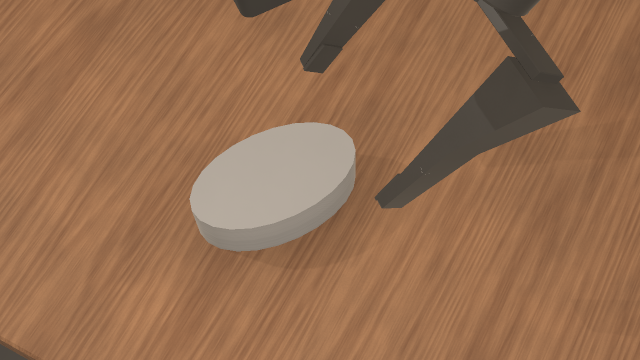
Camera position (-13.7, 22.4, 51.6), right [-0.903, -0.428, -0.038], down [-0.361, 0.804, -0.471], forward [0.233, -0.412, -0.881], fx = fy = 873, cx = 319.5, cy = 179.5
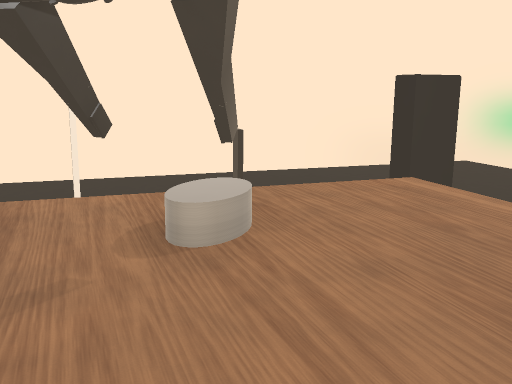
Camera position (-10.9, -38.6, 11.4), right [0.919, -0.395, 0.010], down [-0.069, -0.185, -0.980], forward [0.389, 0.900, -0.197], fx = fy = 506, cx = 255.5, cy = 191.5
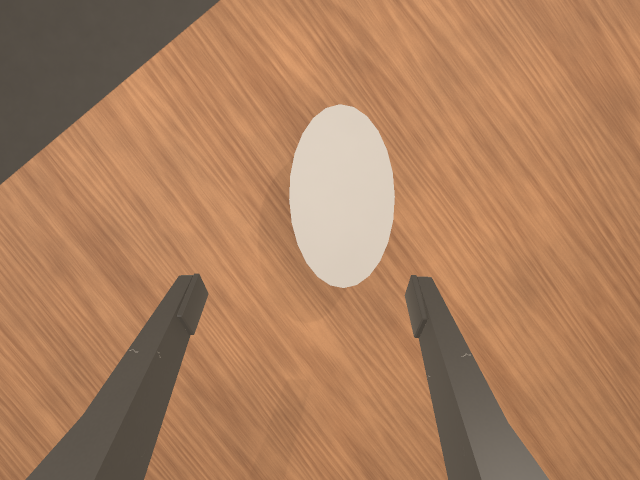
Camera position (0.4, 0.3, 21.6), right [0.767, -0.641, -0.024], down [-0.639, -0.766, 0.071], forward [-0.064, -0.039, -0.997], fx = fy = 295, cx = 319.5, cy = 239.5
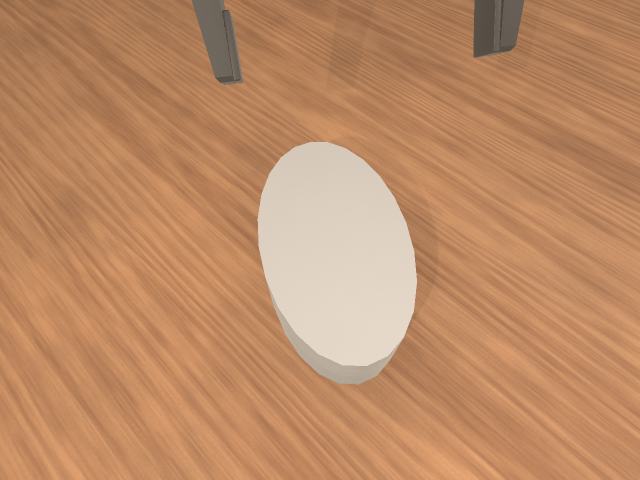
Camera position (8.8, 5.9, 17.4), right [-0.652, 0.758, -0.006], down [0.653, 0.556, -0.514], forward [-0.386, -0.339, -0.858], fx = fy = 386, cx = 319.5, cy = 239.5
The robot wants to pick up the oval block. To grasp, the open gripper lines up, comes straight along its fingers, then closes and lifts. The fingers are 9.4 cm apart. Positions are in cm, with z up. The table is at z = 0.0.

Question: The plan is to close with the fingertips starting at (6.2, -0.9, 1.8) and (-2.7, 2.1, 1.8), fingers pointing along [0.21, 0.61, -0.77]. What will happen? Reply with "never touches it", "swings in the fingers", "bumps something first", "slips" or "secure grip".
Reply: secure grip
